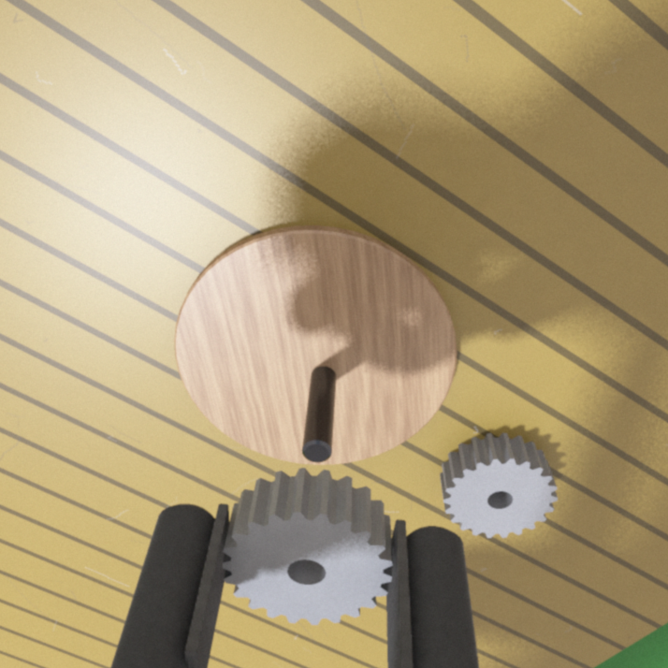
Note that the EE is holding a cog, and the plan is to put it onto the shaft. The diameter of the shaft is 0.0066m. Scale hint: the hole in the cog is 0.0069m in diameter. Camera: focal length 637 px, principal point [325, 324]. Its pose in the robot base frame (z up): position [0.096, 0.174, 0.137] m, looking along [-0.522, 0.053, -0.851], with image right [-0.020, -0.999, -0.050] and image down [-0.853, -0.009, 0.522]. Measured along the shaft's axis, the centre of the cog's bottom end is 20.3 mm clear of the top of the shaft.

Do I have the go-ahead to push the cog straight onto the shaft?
Yes. It's lined up and straight, so push it straight on.
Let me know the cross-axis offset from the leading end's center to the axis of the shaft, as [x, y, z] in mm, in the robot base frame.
[0.0, 0.1, 0.0]
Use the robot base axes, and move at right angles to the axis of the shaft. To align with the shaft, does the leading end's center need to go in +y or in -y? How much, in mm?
+y, 0.1 mm
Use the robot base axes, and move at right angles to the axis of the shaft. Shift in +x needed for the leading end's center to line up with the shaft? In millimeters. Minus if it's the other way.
0.0
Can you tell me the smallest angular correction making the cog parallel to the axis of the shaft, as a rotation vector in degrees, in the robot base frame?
[0, 0, 0]
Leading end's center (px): [310, 526]
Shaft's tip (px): [316, 453]
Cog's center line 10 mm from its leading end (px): [306, 571]
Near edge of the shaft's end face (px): [317, 444]
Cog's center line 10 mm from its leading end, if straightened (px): [306, 571]
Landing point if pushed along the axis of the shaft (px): [317, 453]
